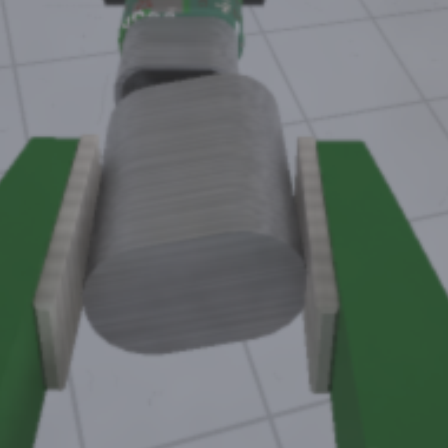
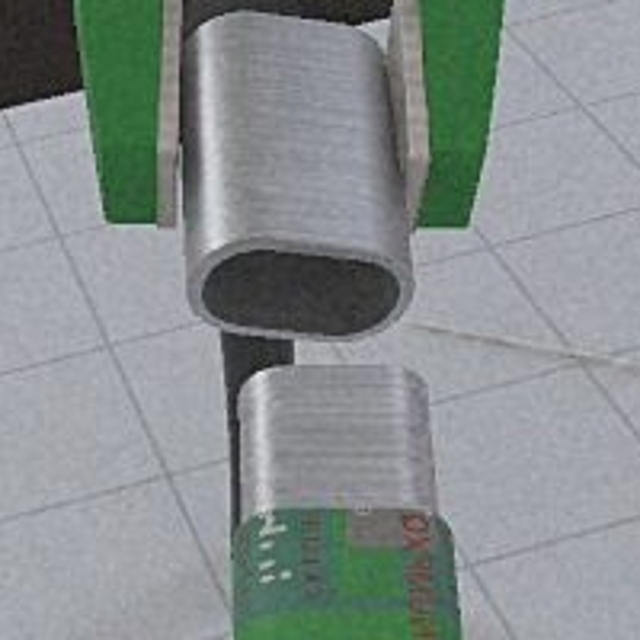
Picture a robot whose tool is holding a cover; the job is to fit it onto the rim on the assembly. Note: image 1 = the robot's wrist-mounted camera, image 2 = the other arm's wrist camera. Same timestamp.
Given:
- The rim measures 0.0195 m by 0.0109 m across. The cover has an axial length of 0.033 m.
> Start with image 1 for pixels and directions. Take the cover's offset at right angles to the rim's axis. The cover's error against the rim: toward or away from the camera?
Toward
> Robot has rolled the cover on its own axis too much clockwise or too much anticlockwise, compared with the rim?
anticlockwise
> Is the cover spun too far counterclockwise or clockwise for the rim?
Counterclockwise
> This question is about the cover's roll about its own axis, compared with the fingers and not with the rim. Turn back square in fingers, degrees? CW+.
+11°
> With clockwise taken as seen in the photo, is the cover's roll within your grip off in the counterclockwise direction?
Yes
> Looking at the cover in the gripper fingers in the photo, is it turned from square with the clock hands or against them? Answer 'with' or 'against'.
against
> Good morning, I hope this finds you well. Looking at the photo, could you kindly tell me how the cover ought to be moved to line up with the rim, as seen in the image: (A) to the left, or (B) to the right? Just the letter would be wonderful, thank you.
A
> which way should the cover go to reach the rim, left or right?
left
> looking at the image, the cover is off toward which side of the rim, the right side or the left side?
the right side
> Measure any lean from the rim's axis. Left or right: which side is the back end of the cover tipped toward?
Right
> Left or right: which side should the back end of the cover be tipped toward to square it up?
Left
